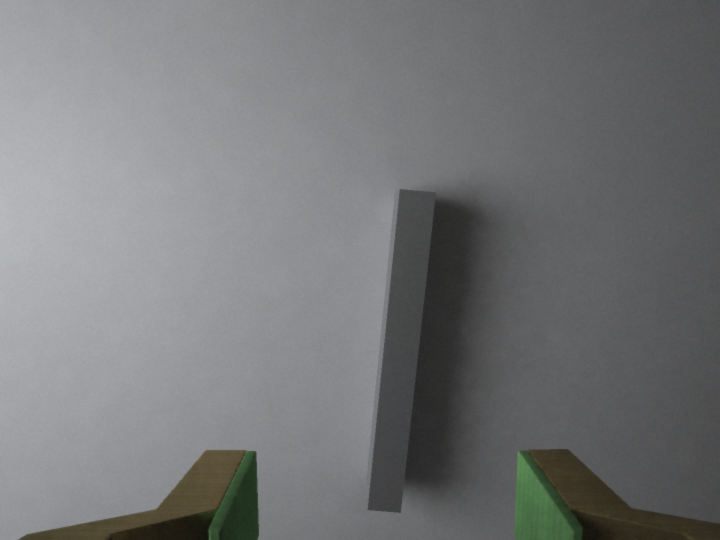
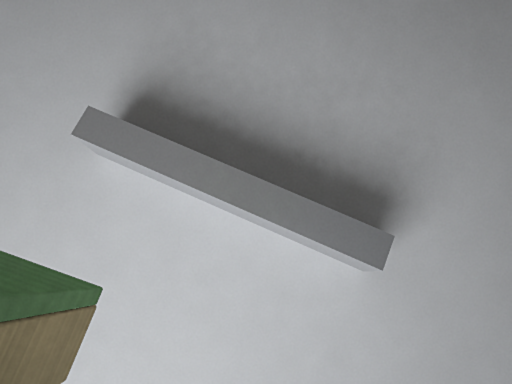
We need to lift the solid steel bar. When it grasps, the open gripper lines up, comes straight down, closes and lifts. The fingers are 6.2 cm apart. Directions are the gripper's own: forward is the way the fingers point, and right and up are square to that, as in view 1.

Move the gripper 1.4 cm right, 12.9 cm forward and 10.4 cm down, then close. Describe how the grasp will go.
The fingers miss it, and close on air.

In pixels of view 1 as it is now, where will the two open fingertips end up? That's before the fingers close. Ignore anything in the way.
[341, 523] and [451, 523]
